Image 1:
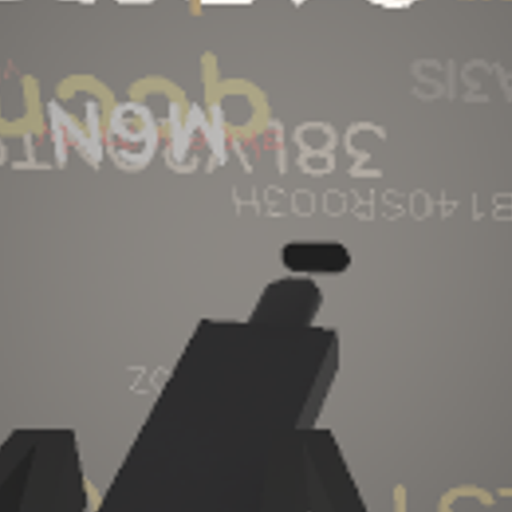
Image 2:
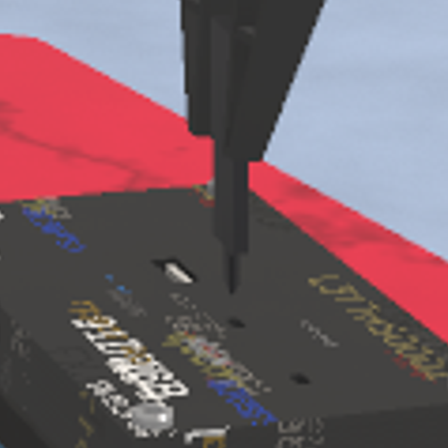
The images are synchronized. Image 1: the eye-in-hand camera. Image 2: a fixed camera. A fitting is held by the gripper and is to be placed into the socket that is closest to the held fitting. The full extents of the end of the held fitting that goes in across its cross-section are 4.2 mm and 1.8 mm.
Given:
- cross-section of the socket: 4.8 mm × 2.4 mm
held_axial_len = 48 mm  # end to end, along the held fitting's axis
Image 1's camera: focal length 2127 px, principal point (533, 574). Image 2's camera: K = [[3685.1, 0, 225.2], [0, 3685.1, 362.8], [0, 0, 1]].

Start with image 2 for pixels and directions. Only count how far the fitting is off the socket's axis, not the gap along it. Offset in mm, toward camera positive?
1 mm

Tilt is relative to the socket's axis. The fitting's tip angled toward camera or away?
away

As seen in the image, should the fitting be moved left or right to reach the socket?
Right

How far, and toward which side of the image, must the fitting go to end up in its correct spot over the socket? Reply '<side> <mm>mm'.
right 1mm

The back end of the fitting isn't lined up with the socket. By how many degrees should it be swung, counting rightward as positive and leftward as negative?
+3°

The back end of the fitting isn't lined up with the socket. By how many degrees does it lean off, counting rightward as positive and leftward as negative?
-3°
